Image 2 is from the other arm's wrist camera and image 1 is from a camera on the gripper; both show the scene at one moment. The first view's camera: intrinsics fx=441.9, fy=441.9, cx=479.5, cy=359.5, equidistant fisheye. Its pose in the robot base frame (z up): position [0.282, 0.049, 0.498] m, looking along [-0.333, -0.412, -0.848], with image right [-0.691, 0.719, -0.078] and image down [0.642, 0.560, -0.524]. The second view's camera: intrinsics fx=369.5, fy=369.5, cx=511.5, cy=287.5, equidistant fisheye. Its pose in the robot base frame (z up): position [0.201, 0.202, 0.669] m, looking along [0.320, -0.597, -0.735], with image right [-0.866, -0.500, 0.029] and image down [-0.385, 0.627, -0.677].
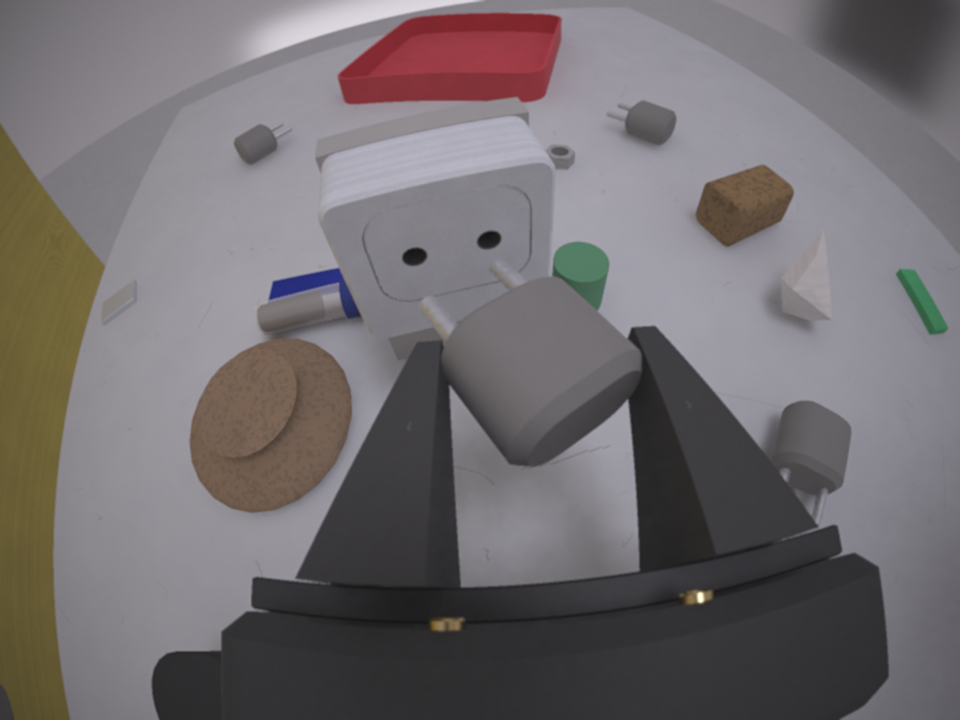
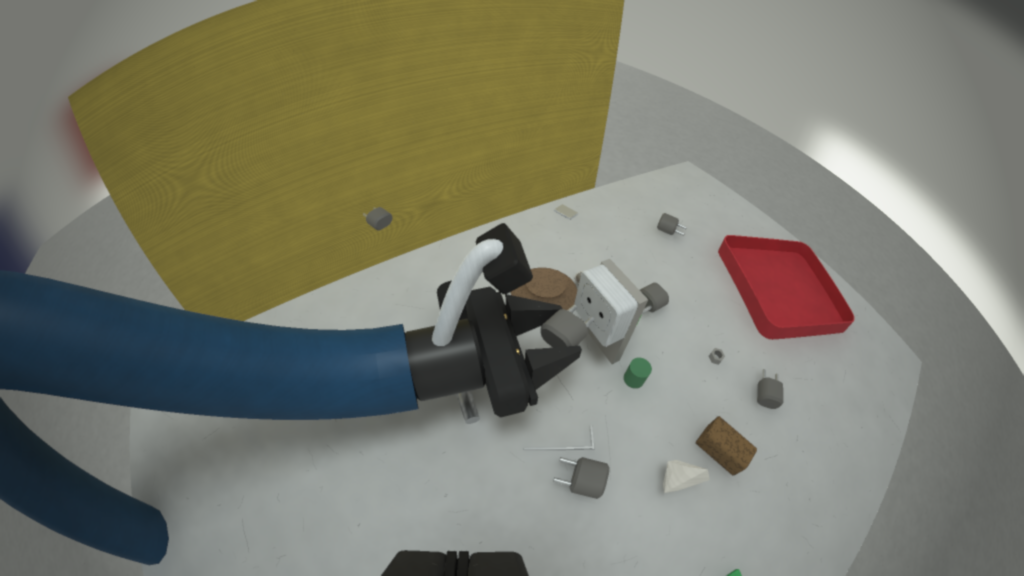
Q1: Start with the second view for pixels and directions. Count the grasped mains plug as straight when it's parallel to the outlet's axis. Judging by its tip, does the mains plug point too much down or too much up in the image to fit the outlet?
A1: up
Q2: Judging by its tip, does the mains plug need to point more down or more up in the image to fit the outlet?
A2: down
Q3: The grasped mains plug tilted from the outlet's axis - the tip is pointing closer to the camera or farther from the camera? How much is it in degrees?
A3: farther, 13°
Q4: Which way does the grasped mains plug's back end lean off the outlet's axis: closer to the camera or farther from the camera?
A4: closer
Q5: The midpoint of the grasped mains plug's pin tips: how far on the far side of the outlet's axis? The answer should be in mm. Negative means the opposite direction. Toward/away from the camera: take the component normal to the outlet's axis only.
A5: -0.2
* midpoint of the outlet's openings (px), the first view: (452, 248)
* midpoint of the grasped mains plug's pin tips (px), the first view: (462, 283)
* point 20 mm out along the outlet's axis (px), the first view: (468, 308)
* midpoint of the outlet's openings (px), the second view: (595, 307)
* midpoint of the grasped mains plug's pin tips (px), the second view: (583, 312)
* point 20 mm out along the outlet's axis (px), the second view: (576, 315)
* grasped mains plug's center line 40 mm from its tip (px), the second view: (556, 338)
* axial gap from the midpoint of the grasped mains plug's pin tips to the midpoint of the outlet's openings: 12.4 mm
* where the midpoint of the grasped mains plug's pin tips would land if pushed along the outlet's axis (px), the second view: (595, 307)
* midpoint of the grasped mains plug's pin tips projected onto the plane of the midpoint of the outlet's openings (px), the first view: (452, 247)
